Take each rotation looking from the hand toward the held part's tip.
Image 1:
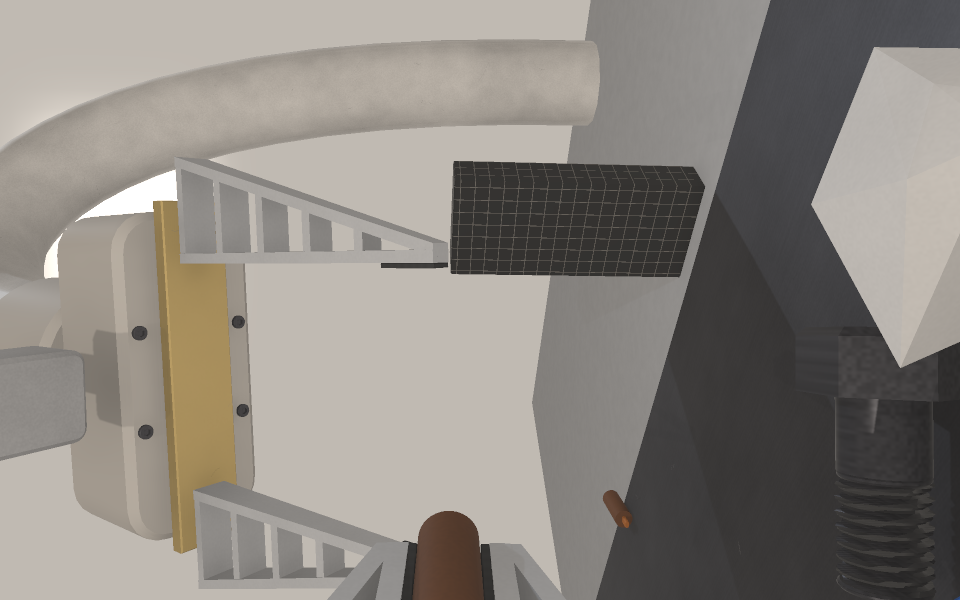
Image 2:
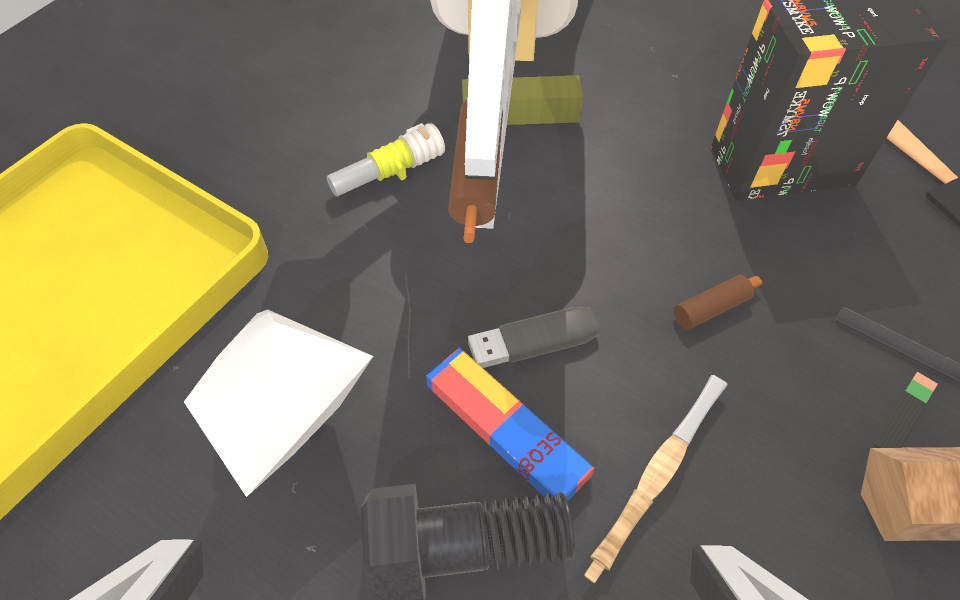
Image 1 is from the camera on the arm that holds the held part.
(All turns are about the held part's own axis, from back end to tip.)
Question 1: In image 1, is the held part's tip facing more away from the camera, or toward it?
Away
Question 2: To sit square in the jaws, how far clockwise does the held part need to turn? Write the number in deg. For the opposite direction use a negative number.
5
